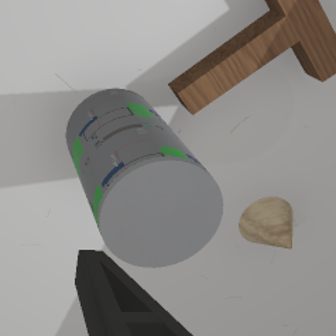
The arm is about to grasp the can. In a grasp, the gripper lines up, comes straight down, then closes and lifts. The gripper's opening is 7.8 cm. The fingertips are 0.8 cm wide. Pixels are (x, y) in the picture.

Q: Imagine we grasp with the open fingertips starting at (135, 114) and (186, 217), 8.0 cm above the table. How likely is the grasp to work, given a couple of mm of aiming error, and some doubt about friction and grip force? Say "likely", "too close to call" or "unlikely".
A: likely
